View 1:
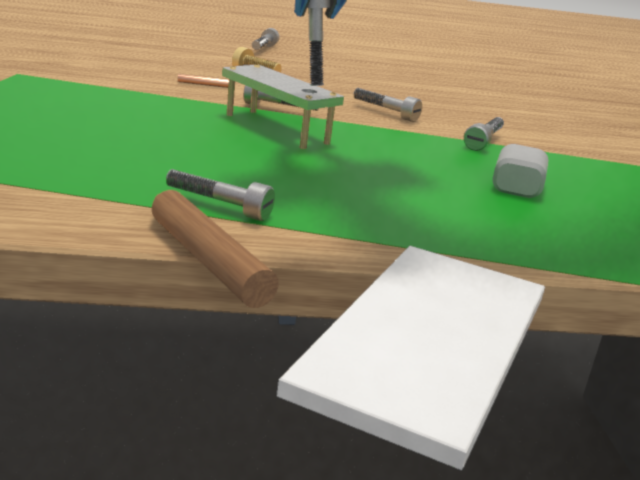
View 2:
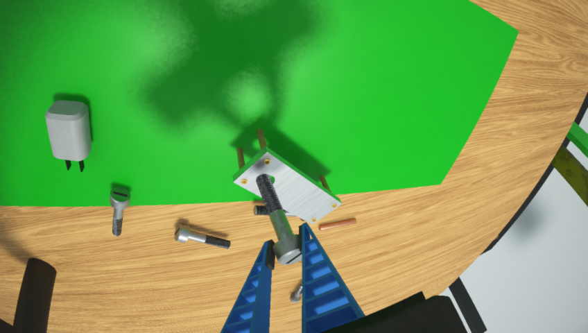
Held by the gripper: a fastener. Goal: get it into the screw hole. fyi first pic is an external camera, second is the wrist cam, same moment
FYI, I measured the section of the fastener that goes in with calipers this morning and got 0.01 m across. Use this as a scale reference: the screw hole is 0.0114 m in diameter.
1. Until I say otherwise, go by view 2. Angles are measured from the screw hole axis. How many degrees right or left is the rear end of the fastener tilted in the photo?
7° right.
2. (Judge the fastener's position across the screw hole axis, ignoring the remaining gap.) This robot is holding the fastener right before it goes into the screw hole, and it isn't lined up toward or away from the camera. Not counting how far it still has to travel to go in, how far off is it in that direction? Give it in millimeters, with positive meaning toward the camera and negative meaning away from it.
+10.9 mm
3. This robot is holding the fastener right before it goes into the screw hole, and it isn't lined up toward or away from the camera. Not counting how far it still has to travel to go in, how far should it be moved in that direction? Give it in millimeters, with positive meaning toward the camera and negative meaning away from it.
-10.9 mm
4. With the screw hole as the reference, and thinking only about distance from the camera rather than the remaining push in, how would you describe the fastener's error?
Closer to the camera than the target
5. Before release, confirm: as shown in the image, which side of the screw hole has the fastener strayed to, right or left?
Left
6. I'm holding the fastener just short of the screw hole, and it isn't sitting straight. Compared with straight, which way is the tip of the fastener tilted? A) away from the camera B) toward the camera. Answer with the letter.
B
